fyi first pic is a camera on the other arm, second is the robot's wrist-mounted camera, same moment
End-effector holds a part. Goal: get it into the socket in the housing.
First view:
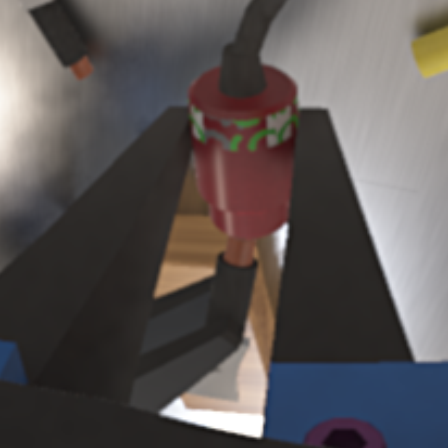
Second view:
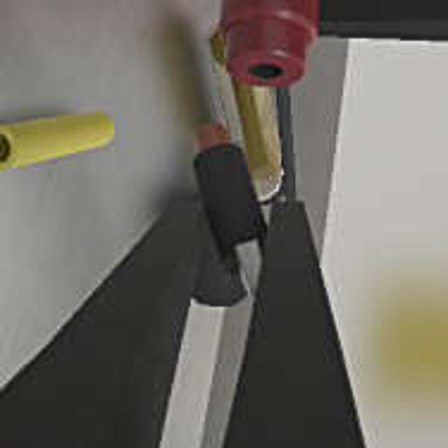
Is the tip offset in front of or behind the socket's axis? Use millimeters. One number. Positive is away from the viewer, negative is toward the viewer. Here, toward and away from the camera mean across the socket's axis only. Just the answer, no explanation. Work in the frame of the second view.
-1.7
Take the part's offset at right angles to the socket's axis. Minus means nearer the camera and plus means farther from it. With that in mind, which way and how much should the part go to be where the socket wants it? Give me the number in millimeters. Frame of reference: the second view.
+1.7 mm
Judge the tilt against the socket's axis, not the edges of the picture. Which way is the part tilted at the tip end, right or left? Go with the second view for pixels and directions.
Left
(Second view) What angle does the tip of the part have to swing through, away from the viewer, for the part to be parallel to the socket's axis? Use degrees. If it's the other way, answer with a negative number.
-15
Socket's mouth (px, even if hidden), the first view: (250, 213)
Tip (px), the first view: (242, 235)
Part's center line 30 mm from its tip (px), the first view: (216, 373)
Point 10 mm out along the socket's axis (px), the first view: (254, 258)
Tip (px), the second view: (210, 132)
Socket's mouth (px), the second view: (265, 71)
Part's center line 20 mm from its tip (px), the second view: (245, 249)
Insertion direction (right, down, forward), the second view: [0.02, -0.88, 0.47]
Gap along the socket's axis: 11.5 mm
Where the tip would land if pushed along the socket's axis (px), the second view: (215, 62)
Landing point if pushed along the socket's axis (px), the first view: (238, 185)
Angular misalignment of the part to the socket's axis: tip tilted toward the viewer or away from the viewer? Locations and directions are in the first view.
Away
